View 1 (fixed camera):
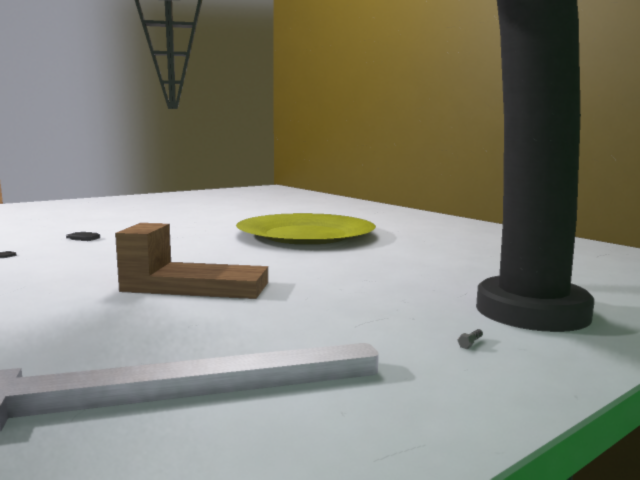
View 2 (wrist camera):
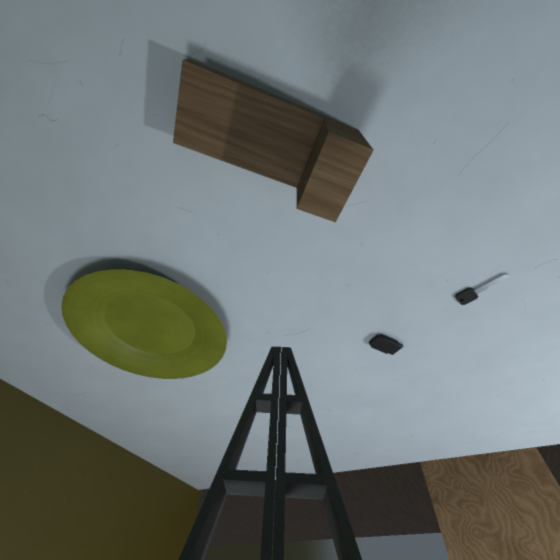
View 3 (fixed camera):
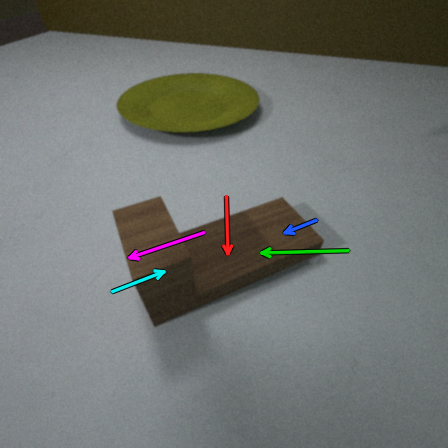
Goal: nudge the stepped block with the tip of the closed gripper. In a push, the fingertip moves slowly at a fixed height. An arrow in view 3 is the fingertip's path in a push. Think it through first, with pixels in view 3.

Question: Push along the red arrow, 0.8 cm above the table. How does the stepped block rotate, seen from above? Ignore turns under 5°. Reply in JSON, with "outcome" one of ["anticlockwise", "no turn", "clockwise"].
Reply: Center of mass: (205, 252)
Path: (226, 196) to (227, 253)
Looking along the push, its line passes 1.5 cm left of the center of mass.
Pushing on the left turns it clockwise.
Answer: {"outcome": "clockwise"}
